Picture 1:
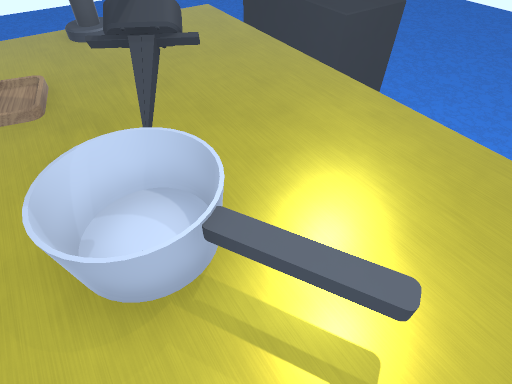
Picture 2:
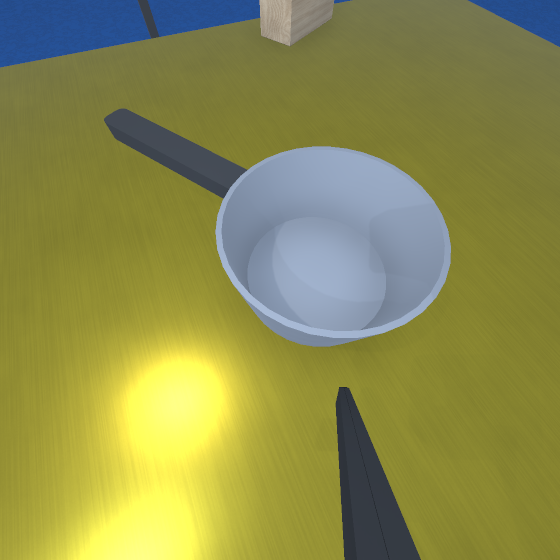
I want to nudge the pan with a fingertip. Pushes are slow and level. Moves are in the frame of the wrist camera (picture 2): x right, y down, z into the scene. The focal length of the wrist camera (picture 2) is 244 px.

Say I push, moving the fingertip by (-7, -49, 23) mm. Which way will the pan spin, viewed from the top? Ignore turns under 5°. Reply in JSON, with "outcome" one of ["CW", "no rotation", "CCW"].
{"outcome": "no rotation"}

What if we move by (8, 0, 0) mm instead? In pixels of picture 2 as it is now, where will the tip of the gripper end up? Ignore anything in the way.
(356, 393)
